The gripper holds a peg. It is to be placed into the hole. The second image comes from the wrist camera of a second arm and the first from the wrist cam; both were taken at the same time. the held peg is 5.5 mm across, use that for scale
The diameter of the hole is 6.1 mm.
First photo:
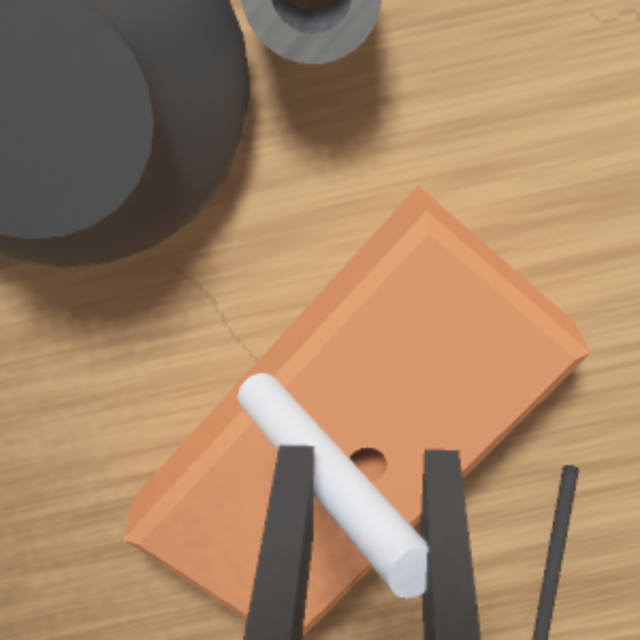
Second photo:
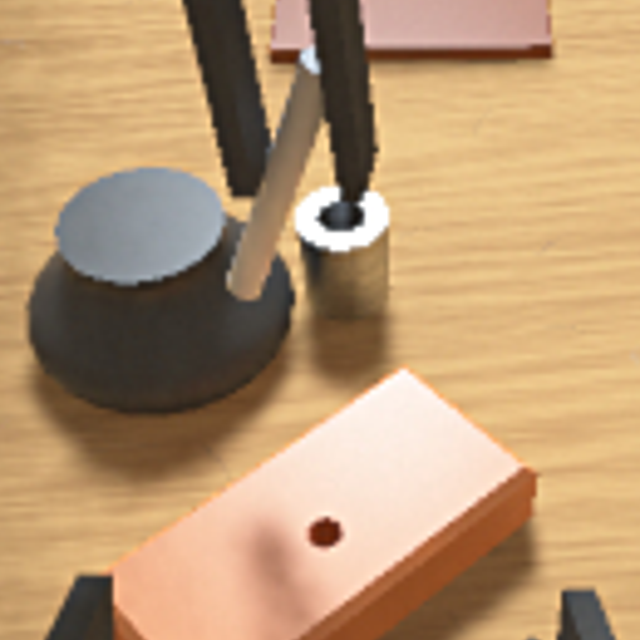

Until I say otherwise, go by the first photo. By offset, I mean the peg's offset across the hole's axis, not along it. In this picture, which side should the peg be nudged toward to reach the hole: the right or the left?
It should be nudged toward the right.
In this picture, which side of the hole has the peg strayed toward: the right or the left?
It has strayed toward the left.
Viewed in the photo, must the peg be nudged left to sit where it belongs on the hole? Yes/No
No
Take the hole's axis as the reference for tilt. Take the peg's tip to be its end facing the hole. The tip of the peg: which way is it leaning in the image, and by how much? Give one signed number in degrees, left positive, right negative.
21.1°
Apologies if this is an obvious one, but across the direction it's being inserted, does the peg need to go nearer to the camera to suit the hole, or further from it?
further
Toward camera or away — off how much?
26.4 mm toward the camera.
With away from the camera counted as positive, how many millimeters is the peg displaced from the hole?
-26.4 mm
